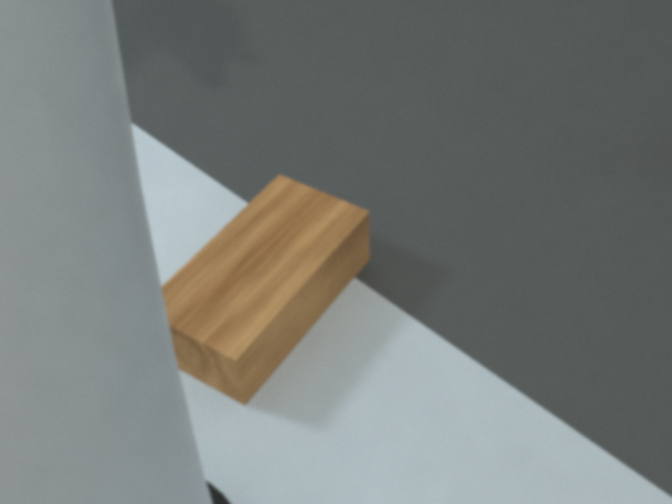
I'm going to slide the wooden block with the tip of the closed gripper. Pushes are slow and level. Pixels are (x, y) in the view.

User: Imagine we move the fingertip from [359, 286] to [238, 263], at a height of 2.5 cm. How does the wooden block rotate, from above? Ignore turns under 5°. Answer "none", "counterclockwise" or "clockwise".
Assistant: counterclockwise
